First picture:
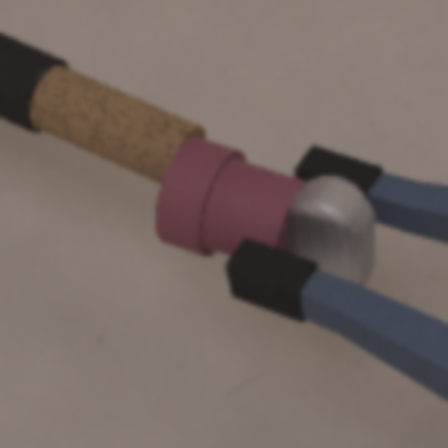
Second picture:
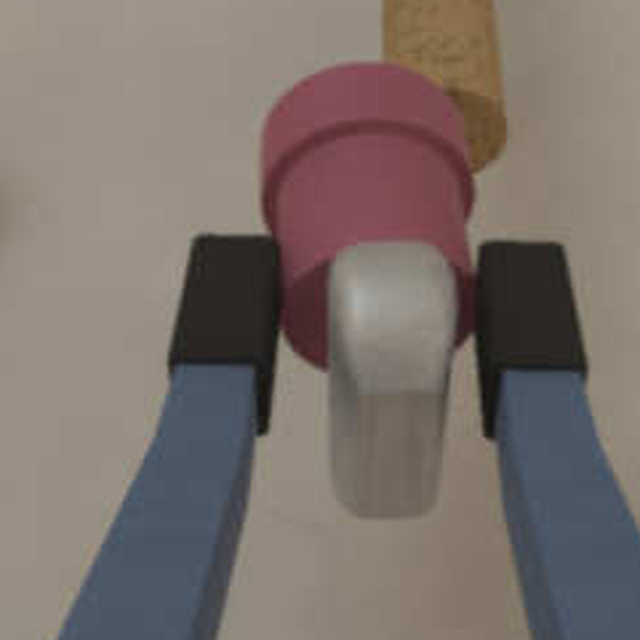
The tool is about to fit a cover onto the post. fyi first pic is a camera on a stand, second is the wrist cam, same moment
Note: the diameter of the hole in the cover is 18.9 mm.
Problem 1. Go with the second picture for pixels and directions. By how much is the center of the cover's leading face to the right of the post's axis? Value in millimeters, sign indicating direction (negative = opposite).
-11.2
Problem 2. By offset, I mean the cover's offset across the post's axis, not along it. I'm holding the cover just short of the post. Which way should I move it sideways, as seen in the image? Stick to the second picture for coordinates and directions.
Right.
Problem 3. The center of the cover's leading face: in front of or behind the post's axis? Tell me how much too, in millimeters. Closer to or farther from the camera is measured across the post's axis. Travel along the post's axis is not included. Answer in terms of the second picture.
in front, 3.3 mm
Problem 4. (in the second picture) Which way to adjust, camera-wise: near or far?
Far.
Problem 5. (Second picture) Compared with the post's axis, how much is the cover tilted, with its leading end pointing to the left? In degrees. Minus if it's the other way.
5
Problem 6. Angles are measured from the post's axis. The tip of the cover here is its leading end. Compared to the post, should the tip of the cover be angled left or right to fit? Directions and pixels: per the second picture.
Right.
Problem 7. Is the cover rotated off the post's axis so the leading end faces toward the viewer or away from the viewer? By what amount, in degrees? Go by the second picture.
away, 2 degrees
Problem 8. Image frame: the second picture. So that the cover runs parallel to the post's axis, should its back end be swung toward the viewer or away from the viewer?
away
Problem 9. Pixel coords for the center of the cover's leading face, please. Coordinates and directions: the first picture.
(180, 189)
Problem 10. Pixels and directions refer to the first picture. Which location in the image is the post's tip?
(188, 158)
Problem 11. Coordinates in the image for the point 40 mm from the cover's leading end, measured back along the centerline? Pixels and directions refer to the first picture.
(330, 239)
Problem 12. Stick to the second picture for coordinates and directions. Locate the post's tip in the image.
(444, 135)
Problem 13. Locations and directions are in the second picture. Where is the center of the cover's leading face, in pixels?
(362, 142)
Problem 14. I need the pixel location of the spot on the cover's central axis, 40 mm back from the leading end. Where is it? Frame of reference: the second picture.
(387, 381)
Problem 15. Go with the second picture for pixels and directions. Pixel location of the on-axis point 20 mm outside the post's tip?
(450, 242)
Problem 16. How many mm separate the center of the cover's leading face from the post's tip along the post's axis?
4.7 mm
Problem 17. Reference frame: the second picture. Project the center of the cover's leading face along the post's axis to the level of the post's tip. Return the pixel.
(363, 119)
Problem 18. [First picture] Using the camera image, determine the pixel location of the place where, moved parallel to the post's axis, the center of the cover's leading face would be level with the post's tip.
(163, 182)
